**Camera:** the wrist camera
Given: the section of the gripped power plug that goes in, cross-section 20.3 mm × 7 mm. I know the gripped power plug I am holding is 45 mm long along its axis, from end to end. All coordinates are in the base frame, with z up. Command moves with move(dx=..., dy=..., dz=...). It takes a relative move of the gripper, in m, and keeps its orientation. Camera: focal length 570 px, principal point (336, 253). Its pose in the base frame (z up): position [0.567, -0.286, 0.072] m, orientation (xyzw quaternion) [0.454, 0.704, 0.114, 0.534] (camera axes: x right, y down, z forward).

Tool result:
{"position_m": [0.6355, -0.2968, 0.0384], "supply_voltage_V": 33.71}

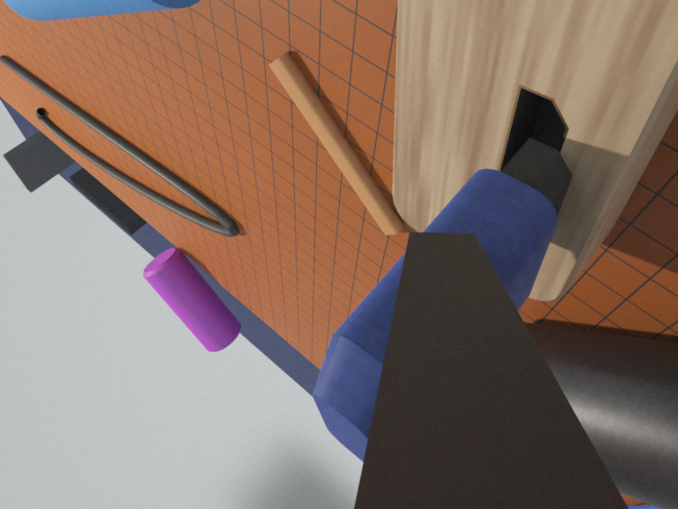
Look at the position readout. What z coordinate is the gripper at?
0.0384
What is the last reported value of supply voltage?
33.71 V
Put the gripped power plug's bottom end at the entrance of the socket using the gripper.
move(dx=-0.0049, dy=-0.0040, dz=-0.0008)
